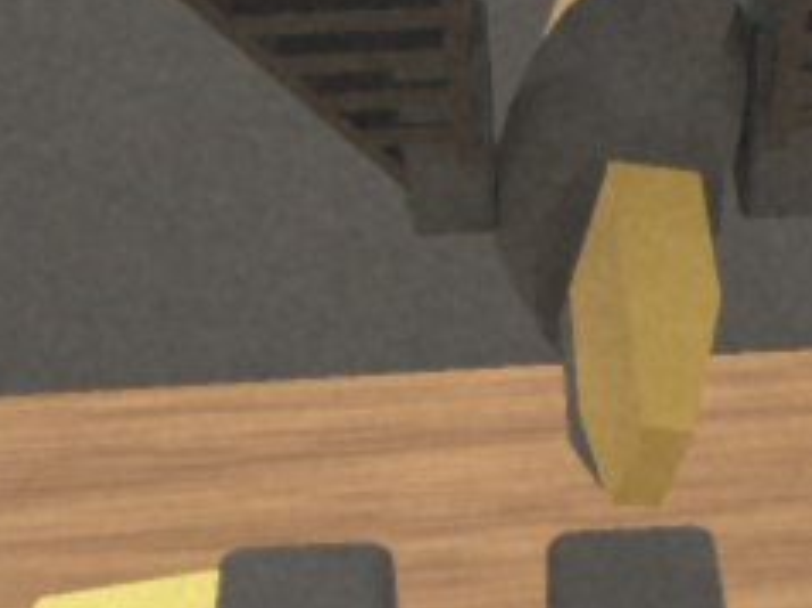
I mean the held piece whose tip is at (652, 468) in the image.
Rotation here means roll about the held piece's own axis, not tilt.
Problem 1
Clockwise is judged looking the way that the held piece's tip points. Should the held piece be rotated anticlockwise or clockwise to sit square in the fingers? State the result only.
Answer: clockwise
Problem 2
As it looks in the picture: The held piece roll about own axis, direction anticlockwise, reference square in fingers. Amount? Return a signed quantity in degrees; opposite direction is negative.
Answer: -13
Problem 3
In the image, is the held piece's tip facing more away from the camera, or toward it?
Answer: toward
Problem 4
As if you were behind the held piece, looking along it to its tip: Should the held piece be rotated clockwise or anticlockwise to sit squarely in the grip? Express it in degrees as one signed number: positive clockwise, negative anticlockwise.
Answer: 13
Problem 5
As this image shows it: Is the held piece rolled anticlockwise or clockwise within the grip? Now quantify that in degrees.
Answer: 13° clockwise
